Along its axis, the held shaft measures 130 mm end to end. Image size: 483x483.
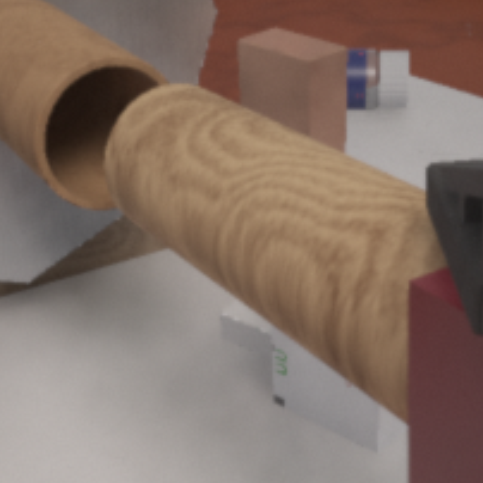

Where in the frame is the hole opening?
(111,136)

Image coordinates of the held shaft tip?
(169,156)

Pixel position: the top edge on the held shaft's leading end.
(165,90)

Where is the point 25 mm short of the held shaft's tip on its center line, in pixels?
(228,191)

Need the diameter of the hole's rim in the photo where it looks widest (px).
142 px

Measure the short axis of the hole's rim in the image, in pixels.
125 px

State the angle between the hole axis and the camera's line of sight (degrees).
29.6°

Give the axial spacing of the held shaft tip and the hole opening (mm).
20.9 mm

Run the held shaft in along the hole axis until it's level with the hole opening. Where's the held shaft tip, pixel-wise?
(129,126)

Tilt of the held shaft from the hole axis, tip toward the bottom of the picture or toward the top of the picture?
Down

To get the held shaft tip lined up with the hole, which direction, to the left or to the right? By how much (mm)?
Left, 4.4 mm

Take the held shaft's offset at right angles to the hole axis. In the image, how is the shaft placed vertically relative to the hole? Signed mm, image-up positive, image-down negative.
+1.4 mm
